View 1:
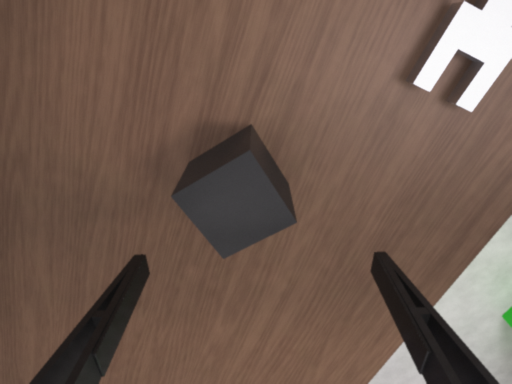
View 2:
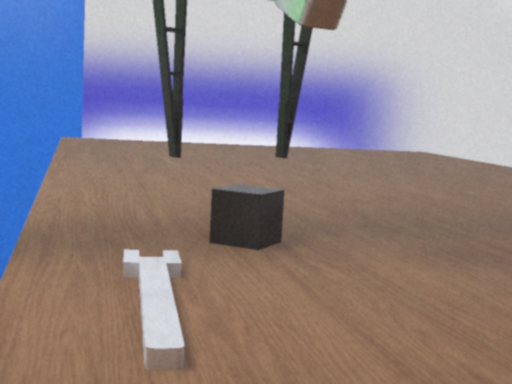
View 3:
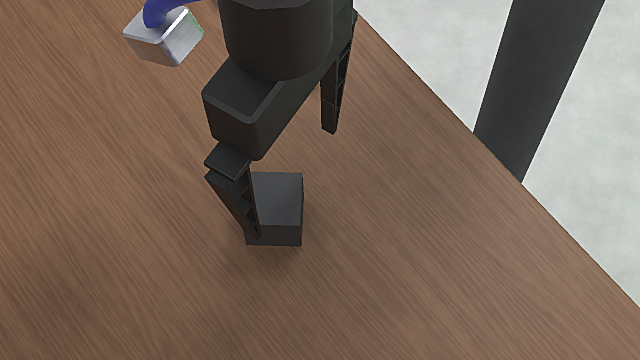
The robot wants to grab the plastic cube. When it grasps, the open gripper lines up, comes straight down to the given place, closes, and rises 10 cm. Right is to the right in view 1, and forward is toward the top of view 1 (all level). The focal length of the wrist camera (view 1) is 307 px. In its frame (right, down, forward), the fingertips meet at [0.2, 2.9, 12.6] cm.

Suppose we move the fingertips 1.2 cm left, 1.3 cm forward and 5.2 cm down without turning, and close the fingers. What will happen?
It's held firmly, and lifts cleanly.

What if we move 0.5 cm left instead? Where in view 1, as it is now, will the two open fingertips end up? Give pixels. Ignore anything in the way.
[135, 264] and [359, 261]

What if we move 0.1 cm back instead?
[148, 265] and [371, 263]

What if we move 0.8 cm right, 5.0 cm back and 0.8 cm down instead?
[184, 331] and [365, 329]
